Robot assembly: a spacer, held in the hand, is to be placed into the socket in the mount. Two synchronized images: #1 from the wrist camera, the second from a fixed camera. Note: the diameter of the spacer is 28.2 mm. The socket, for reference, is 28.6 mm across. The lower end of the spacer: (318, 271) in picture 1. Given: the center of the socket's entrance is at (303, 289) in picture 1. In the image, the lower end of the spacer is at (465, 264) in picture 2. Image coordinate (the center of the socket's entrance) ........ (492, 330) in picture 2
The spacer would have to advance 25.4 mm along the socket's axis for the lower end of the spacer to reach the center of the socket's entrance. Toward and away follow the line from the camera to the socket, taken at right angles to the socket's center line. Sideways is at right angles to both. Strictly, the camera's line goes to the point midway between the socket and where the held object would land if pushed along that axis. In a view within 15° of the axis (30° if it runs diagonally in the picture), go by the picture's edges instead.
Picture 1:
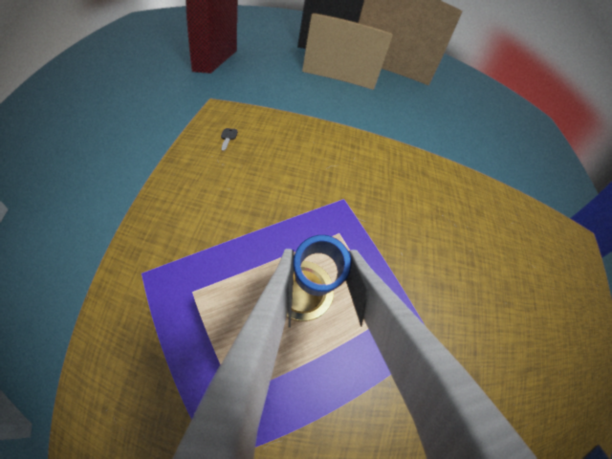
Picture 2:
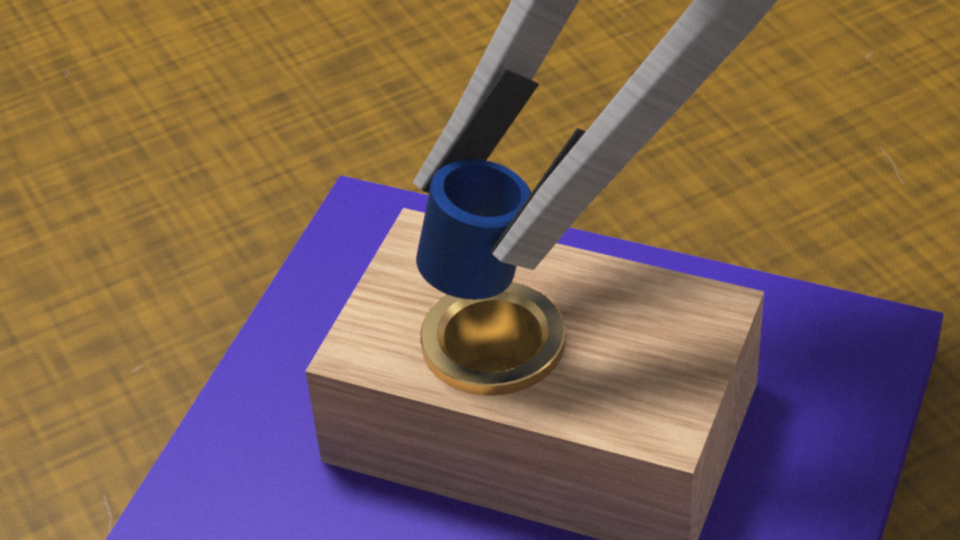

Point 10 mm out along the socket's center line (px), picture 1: (305, 285)
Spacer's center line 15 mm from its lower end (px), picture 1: (320, 267)
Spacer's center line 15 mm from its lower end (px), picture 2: (474, 225)
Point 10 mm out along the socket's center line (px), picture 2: (490, 306)
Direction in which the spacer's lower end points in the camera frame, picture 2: [-0.17, 0.73, 0.67]
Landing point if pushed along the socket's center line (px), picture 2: (470, 326)
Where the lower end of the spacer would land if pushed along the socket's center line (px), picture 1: (311, 284)
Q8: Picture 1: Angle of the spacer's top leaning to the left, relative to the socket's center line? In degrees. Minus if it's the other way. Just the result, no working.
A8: 1
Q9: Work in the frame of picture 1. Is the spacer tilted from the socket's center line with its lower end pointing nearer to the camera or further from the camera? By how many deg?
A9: 13° further
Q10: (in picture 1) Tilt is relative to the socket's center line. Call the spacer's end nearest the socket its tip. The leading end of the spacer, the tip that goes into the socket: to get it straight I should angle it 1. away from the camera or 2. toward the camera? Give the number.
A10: 2
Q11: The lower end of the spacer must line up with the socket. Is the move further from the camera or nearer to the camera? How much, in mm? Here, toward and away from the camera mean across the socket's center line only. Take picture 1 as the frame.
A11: 5.7 mm nearer
